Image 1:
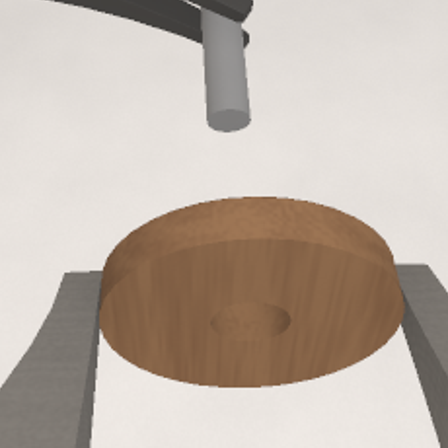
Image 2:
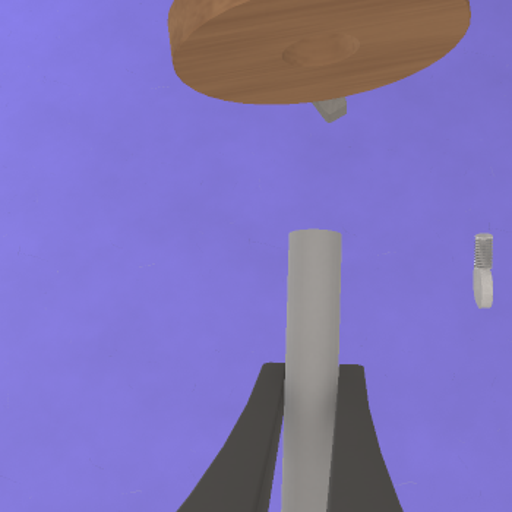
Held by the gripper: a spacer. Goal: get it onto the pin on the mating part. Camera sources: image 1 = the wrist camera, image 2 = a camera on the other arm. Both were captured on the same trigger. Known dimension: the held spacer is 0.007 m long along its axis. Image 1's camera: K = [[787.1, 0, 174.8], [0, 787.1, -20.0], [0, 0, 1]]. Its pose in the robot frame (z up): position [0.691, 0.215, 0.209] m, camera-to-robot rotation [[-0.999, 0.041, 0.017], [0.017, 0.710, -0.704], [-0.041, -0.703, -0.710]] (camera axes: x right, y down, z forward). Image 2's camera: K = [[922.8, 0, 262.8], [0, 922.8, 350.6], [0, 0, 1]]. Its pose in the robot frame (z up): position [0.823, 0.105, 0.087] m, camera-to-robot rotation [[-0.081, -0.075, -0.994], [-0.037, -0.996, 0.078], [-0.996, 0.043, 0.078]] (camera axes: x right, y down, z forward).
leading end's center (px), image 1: [247, 280]
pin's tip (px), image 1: [228, 120]
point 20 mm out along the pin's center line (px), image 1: [236, 226]
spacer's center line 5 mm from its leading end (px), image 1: [249, 311]
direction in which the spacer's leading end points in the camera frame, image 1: [-0.01, -0.64, 0.77]
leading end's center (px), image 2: [320, 50]
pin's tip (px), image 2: [315, 234]
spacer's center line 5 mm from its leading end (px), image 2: [316, 19]
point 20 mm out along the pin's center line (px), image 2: [318, 104]
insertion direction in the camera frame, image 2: [-0.03, 1.00, -0.07]
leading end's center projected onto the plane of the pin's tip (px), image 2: [316, 236]
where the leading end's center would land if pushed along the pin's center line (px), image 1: [234, 120]
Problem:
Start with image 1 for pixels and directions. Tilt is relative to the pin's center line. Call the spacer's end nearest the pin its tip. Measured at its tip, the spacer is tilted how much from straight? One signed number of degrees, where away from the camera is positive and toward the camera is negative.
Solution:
+9°
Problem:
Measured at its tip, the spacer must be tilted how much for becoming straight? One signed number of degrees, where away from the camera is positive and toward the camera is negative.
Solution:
-9°
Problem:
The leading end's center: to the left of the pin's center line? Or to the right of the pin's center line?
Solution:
right
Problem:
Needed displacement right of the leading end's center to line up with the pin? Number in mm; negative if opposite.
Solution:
-1.0
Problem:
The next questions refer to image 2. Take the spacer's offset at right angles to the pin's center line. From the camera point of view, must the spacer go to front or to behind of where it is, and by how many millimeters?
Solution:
To front, 1.0 mm
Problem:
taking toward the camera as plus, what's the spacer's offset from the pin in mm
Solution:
-1.0 mm
